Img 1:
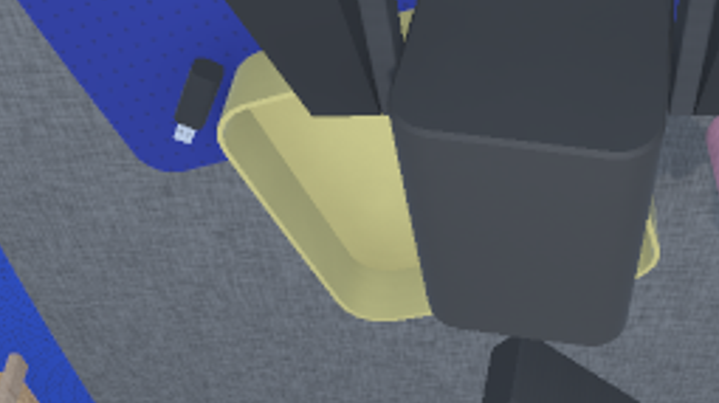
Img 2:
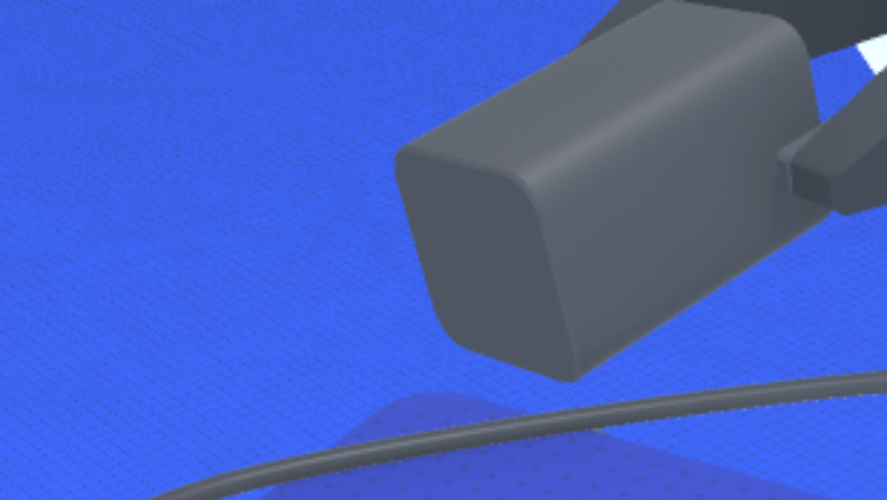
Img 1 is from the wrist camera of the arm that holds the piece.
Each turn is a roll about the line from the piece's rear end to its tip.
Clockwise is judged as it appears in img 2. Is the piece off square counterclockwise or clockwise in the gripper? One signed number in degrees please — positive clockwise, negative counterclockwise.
-8
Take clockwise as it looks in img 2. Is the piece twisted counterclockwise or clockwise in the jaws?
counterclockwise
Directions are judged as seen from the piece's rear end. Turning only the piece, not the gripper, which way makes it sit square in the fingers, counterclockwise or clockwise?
counterclockwise
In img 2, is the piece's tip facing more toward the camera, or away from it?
toward
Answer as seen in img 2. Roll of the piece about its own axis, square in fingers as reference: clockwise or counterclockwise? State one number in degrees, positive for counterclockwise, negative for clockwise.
8
